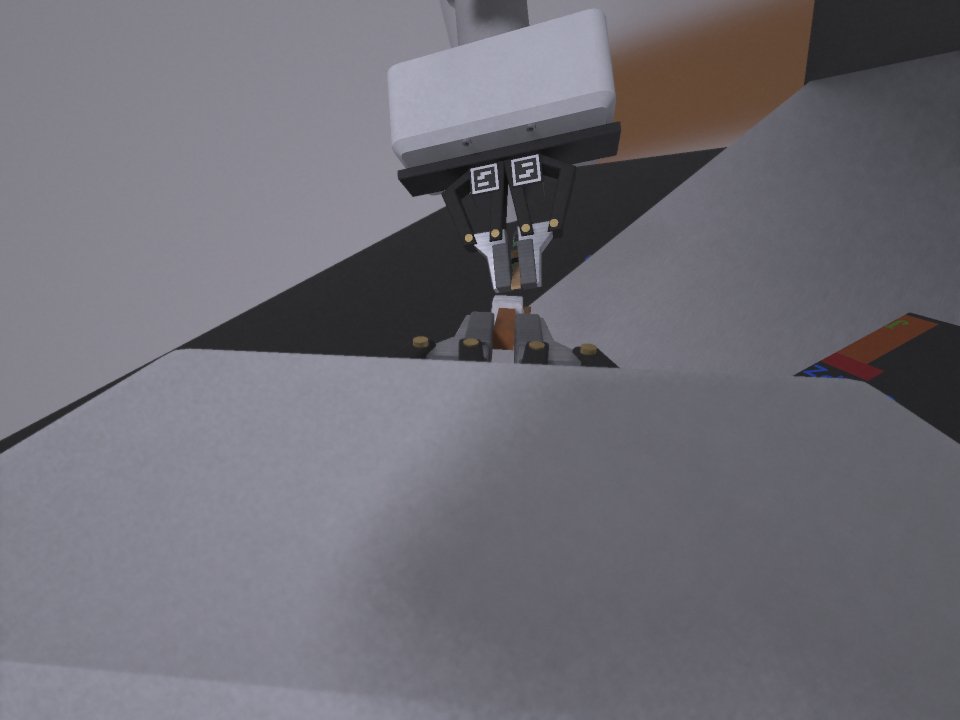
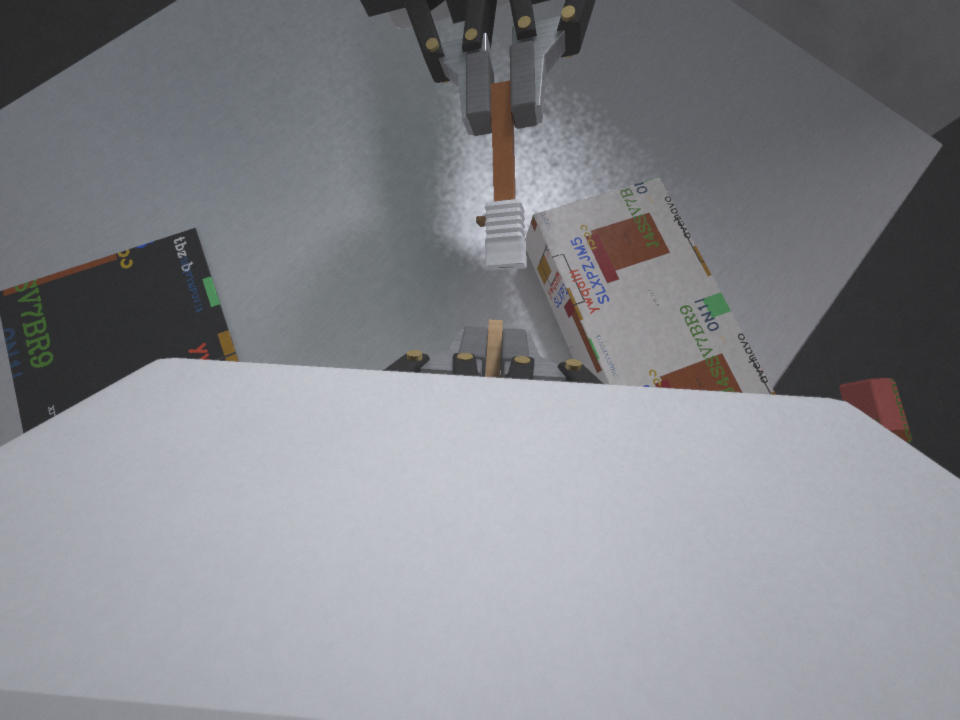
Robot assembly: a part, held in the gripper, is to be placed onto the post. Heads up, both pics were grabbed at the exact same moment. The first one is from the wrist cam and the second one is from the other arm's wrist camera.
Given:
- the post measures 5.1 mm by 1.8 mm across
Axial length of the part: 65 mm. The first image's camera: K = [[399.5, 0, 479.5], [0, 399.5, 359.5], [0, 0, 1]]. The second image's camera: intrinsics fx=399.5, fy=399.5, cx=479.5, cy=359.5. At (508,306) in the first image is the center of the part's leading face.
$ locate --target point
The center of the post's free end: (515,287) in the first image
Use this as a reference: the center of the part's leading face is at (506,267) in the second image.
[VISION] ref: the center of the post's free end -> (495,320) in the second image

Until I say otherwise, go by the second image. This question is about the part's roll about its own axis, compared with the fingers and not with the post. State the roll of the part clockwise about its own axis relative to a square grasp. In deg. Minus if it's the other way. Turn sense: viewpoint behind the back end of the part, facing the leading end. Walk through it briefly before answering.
Across its leading end, its midline runs from (488,268) to (525,266)
Square in the fingers, that would run from (488,268) to (525,266)
So it's rolled about 0°
So: 0

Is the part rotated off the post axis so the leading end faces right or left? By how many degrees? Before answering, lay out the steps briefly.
Leading end at (506,267)
50 mm back along its center line: (503,130)
If it were straight, that would be at (512,155)
The difference has a component of 10.8 px left
At about 2.58 px/mm, that's 10.8 / 2.58 = 4.2 mm
Its back end leans asin(4.2 / 50) = 5° that way, so its leading end points right
So: right, 5 degrees

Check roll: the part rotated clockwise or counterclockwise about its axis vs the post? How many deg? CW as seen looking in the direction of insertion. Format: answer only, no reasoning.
clockwise, 12 degrees

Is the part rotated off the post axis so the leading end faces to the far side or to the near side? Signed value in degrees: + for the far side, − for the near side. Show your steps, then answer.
Leading end at (506,267)
50 mm back along its center line: (503,130)
If it were straight, that would be at (512,155)
The difference has a component of 30.3 px to the near side
At about 2.0 px/mm, that's 30.3 / 2.0 = 15.2 mm
Its back end leans asin(15.2 / 50) = 18° that way, so its leading end points to the far side
So: 18
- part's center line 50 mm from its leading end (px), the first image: (504,330)
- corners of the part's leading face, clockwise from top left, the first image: (494,295), (523,296), (521,317), (493,316)
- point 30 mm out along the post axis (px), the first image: (512,315)
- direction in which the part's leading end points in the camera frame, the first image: [0.09, -0.30, 0.95]
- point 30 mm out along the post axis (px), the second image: (500,246)
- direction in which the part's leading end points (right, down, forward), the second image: [0.03, 1.00, 0.06]
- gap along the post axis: 21.4 mm
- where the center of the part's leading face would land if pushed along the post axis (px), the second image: (503,320)
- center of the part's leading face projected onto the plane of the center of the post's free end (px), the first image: (510,287)
